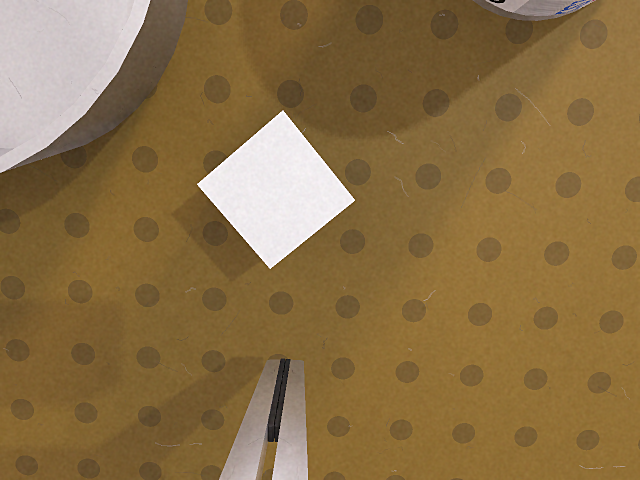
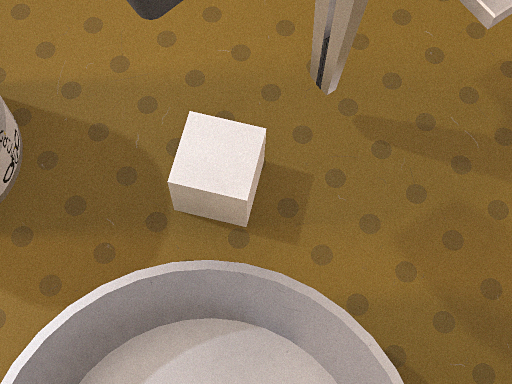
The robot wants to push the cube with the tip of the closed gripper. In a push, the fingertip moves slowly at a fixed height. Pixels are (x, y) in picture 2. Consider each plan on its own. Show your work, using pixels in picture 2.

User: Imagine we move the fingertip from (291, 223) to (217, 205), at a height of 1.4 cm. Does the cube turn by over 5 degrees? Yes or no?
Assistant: Center of mass: (218, 170)
Looking along the push, its line passes 1.5 cm left of the center of mass.
Pushing on the left turns it clockwise.
Answer: Yes

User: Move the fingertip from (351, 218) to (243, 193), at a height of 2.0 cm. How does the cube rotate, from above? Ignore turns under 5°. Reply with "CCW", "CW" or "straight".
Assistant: Center of mass: (218, 170)
Looking along the push, its line passes 0.9 cm left of the center of mass.
Pushing on the left turns it clockwise.
Answer: CW

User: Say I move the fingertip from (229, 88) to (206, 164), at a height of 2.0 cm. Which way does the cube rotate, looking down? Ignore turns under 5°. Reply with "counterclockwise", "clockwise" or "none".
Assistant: Center of mass: (218, 170)
Looking along the push, its line passes 0.5 cm right of the center of mass.
Pushing on the right turns it counterclockwise.
Answer: counterclockwise

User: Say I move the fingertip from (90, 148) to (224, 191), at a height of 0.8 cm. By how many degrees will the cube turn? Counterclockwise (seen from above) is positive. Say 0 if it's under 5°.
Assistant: Center of mass: (218, 170)
Looking along the push, its line passes 0.5 cm right of the center of mass.
Pushing on the right turns it counterclockwise.
Answer: 44

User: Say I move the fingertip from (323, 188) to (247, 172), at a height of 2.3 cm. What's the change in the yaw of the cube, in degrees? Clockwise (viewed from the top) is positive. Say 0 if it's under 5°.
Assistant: Center of mass: (218, 170)
Looking along the push, its line passes 0.1 cm left of the center of mass.
That leaves almost no lever to turn it.
Answer: 0
